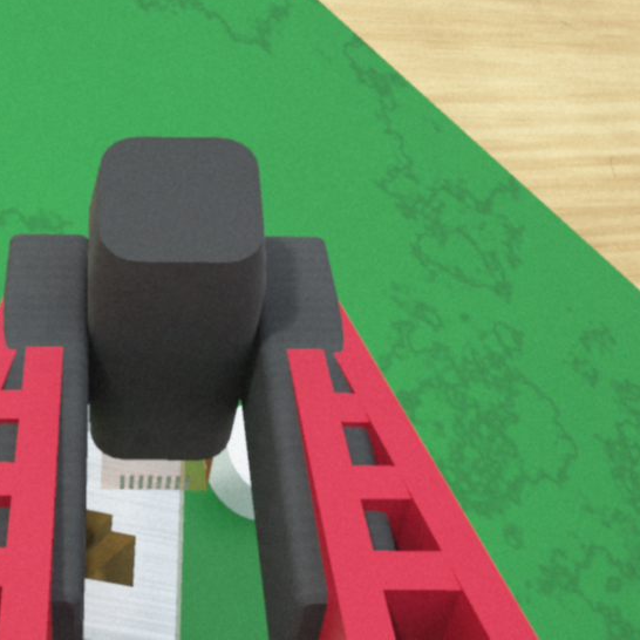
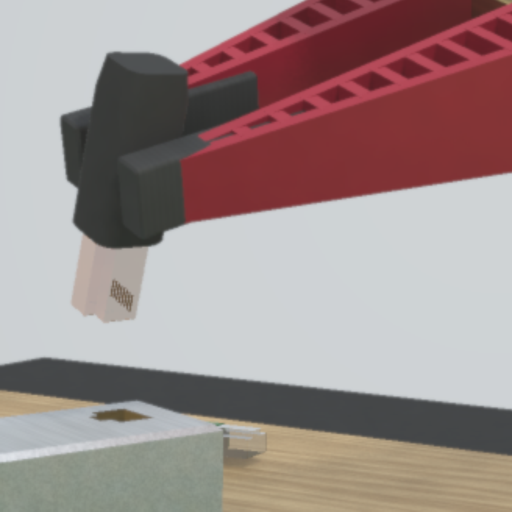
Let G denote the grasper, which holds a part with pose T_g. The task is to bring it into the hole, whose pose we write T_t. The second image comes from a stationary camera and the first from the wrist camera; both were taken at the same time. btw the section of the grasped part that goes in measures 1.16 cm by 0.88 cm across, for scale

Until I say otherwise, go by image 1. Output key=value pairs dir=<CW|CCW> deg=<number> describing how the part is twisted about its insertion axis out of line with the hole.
dir=CCW deg=3.4
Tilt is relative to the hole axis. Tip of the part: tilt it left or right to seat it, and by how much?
Left by 19.6°
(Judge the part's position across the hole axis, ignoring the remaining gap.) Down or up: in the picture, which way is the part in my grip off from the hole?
up
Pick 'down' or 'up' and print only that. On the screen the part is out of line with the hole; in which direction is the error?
up
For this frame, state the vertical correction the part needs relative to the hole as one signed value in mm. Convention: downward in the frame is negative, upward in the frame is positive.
-3.7 mm
